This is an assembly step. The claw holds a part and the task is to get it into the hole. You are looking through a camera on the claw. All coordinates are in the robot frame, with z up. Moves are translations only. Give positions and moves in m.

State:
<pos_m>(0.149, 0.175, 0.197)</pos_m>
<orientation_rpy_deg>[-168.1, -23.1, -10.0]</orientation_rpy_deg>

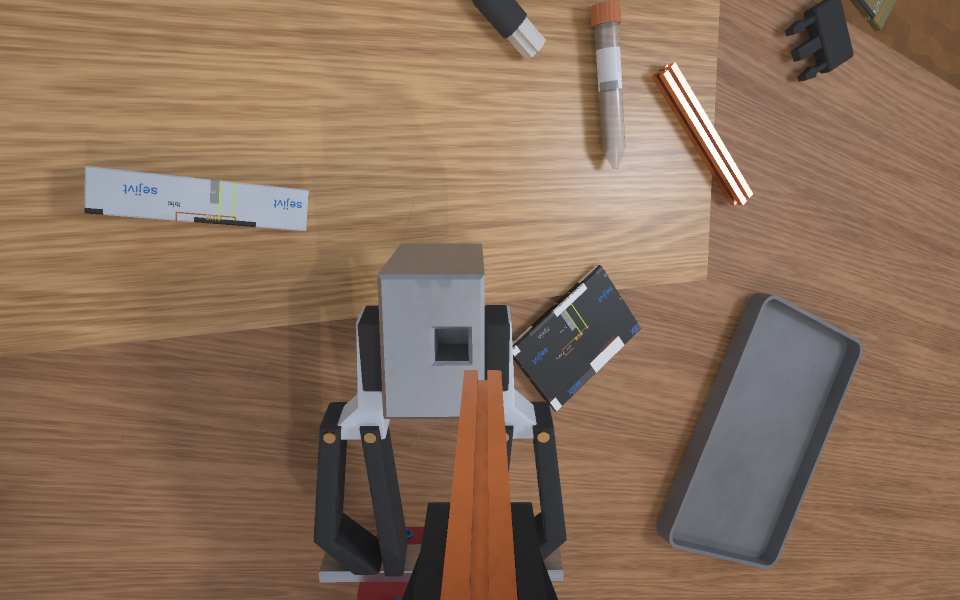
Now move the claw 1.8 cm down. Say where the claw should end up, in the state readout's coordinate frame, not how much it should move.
(0.149, 0.175, 0.179)
